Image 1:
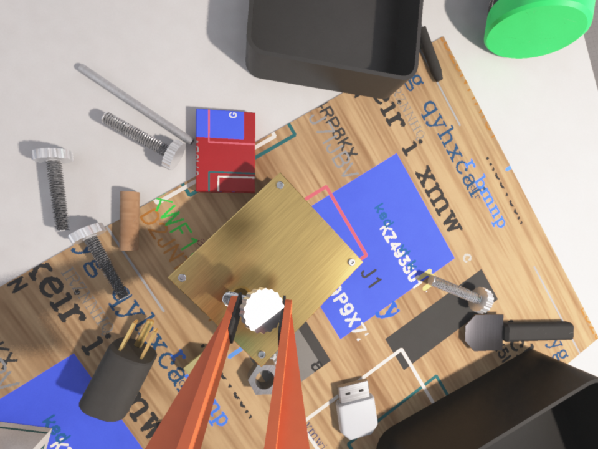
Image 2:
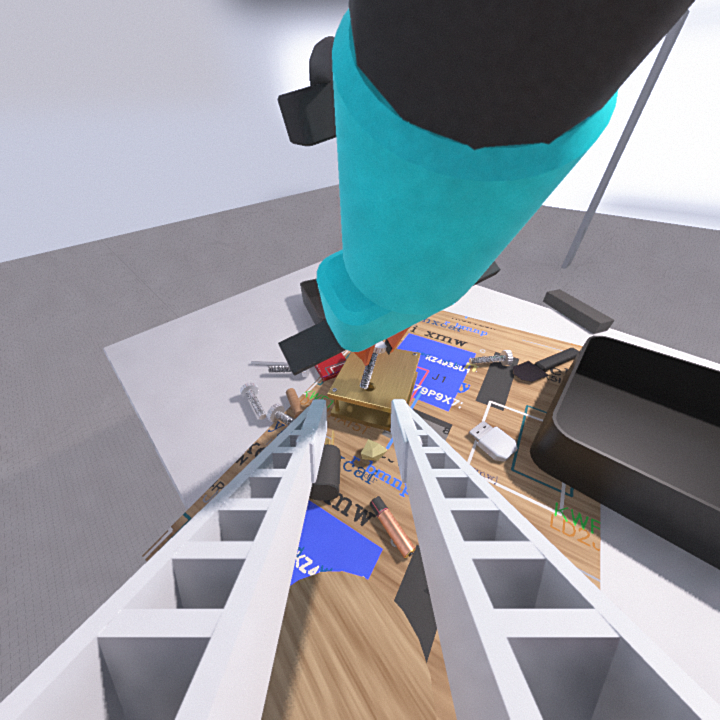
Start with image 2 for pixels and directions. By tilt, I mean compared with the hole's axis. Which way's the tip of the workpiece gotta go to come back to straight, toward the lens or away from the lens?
Away

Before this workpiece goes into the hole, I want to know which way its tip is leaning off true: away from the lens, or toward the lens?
Toward the lens

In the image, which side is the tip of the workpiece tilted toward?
Left

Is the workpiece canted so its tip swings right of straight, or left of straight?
Left

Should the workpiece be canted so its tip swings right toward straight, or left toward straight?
Right

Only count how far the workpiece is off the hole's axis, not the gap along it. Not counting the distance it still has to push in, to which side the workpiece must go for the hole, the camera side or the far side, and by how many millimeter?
To the far side, 3 mm.

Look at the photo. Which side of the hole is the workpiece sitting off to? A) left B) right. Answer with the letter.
A
